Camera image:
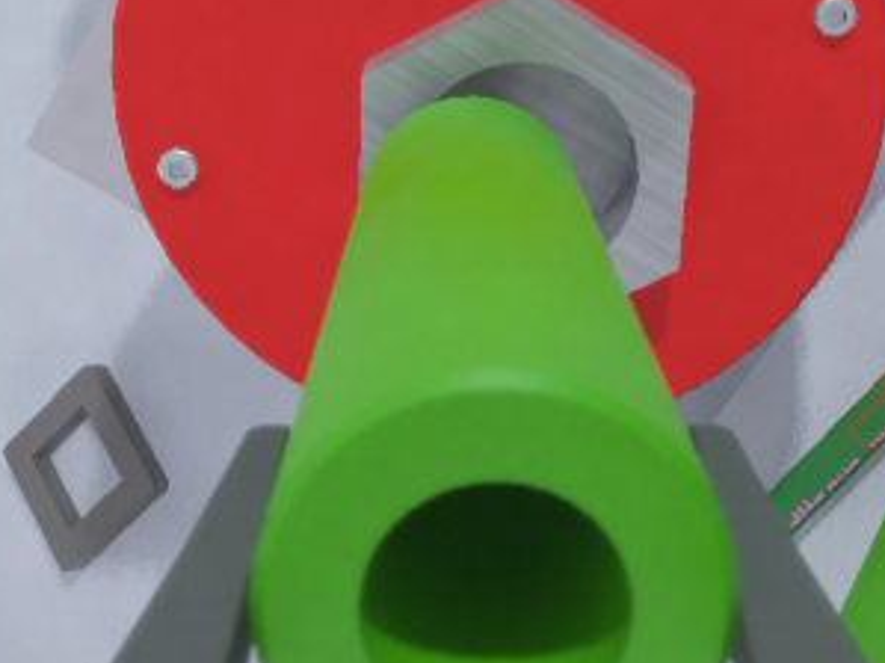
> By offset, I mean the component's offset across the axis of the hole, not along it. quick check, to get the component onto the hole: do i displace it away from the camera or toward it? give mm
toward the camera, 1.5 mm
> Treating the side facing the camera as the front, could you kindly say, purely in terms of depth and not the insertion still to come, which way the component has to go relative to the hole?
Toward the front
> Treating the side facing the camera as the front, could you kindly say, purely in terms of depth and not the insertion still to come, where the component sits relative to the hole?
Behind it
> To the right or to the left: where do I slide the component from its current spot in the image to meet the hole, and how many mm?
To the right, 7.1 mm
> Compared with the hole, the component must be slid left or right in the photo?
Right
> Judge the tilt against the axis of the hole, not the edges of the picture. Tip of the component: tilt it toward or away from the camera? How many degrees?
Toward, 8°
